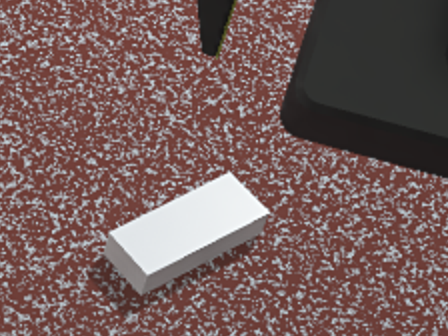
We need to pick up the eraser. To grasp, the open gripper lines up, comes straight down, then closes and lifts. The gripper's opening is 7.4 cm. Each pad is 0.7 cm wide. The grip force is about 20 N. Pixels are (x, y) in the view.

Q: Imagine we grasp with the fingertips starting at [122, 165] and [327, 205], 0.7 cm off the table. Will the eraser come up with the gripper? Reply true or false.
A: false
